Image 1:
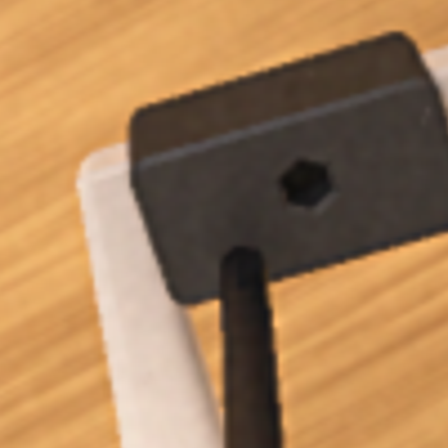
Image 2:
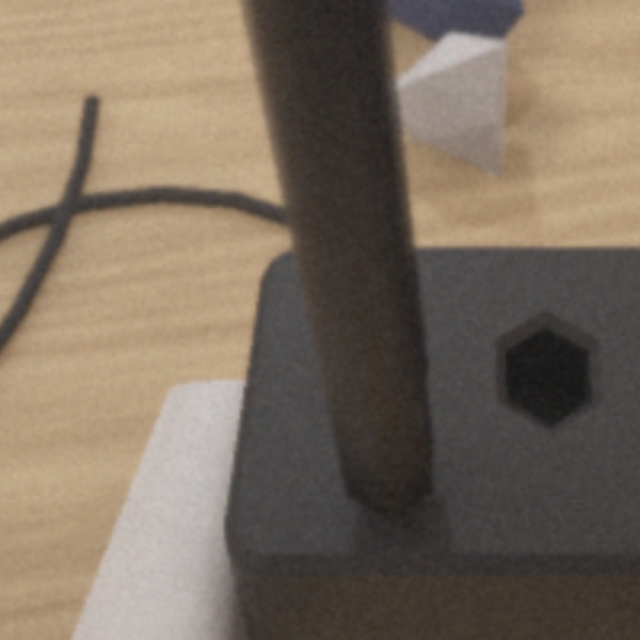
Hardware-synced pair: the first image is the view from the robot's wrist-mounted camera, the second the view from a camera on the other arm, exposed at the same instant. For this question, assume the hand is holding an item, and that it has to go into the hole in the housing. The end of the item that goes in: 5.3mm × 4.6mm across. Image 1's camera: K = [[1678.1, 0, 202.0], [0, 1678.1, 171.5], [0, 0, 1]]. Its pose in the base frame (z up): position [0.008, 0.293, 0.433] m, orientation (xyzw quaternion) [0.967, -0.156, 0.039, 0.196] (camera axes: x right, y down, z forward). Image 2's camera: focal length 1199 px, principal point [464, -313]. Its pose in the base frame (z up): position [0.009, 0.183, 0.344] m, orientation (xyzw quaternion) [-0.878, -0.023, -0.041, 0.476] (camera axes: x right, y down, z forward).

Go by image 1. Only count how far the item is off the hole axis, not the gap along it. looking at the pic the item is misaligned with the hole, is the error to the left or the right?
to the left
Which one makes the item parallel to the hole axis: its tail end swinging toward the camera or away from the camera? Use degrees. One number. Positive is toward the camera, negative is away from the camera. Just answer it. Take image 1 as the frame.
0.7
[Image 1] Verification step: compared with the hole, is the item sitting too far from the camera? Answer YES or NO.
YES
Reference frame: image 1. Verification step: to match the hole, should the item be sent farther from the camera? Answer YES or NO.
NO
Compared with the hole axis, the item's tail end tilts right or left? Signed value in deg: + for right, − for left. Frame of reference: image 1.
-2.5
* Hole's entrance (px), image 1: [307, 187]
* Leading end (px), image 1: [243, 265]
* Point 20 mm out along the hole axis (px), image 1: [329, 273]
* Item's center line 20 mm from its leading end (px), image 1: [249, 362]
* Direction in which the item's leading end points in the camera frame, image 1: [0.00, -0.41, 0.91]
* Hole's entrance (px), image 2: [548, 369]
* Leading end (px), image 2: [391, 468]
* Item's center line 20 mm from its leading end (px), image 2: [355, 250]
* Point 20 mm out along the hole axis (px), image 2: [564, 151]
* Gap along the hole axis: 1 mm
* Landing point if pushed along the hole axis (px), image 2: [391, 481]
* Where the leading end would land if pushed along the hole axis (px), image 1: [242, 259]
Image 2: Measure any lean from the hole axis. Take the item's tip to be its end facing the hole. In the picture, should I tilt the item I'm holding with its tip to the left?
Yes
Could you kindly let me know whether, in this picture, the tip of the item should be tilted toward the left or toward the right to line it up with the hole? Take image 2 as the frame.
The tip should be tilted toward the left.
